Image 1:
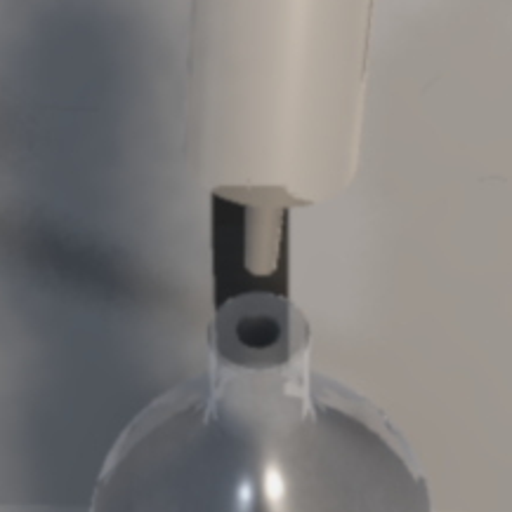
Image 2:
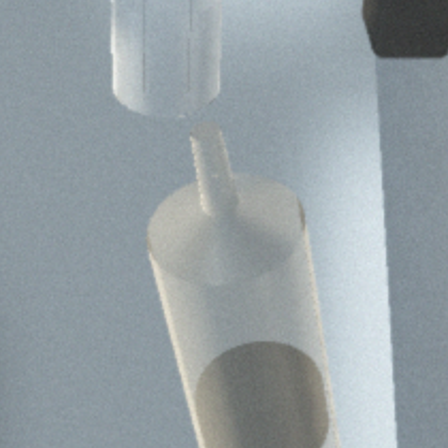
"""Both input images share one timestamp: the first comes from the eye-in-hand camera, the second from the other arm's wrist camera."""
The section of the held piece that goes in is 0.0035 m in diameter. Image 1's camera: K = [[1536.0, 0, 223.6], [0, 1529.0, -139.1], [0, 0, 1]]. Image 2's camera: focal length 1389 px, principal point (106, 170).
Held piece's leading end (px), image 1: (260, 265)
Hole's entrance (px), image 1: (258, 330)
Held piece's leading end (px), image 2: (205, 131)
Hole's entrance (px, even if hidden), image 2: (166, 90)
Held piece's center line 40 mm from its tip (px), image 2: (262, 408)
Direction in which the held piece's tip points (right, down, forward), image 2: [-0.20, -0.74, -0.64]
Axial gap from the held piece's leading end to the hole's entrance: 4.7 mm
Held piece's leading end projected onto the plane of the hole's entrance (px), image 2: (206, 88)
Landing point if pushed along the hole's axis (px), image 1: (260, 298)
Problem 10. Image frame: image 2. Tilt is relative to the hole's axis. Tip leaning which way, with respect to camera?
Toward the camera.
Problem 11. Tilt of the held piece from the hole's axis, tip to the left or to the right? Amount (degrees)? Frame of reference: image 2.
Left, 10.2 deg
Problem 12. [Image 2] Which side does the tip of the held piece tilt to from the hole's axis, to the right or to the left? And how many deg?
Left, 10.2 deg
